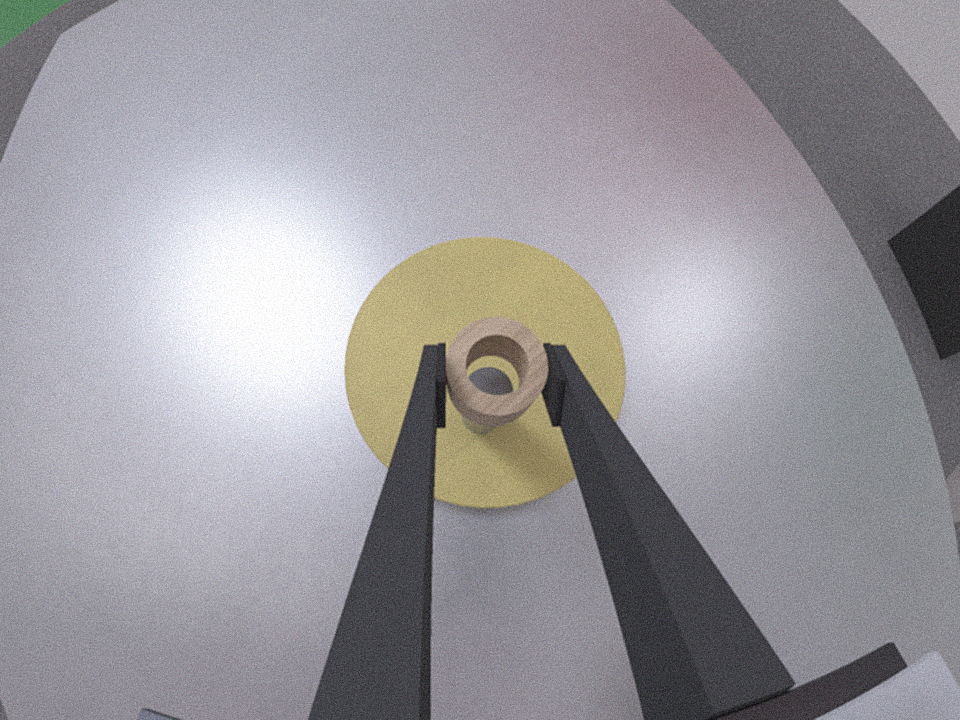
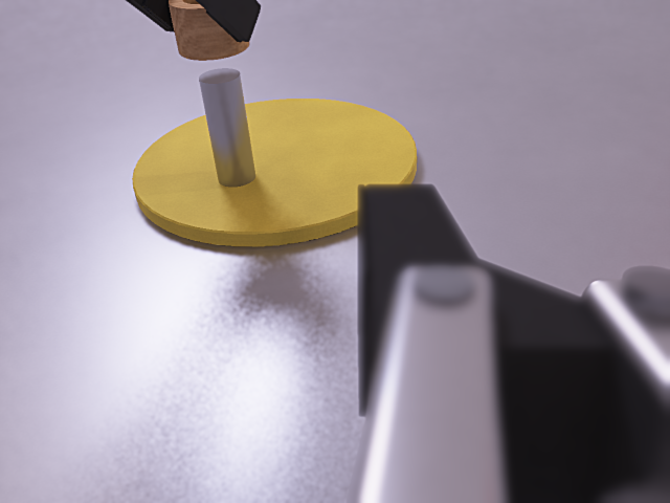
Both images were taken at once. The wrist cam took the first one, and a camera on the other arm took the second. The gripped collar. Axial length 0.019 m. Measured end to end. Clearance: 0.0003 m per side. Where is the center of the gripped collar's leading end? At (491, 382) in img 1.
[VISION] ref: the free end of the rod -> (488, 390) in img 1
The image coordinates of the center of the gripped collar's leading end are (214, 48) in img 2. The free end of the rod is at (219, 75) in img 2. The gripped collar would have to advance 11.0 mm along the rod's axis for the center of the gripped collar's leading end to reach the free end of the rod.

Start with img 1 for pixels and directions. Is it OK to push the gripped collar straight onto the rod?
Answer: Yes. It's lined up and straight, so push it straight on.
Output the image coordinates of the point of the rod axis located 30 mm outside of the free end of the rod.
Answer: (497, 363)
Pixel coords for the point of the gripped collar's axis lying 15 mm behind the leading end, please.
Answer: (496, 368)
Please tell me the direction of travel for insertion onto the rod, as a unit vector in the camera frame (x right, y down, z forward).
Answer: [-0.06, 0.30, 0.95]
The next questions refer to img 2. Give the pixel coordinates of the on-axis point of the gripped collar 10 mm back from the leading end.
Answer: (209, 21)
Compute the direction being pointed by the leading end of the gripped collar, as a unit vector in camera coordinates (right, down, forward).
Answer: [0.06, 0.82, 0.57]
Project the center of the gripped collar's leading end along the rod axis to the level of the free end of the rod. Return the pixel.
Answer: (219, 75)
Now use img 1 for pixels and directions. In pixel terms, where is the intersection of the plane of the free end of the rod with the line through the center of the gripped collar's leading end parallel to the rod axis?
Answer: (488, 390)
